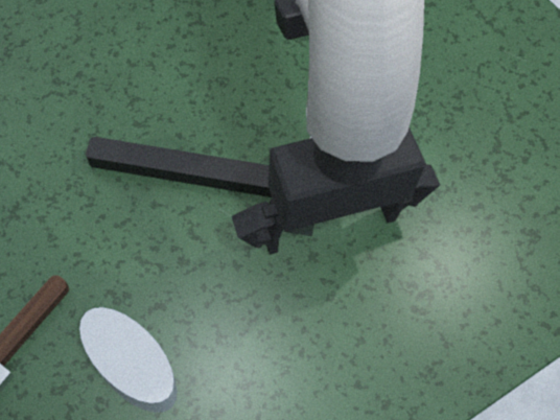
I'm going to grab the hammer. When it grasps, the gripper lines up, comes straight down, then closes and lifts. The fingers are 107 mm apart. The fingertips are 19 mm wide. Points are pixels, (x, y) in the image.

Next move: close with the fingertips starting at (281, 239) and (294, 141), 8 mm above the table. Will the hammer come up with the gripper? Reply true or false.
true
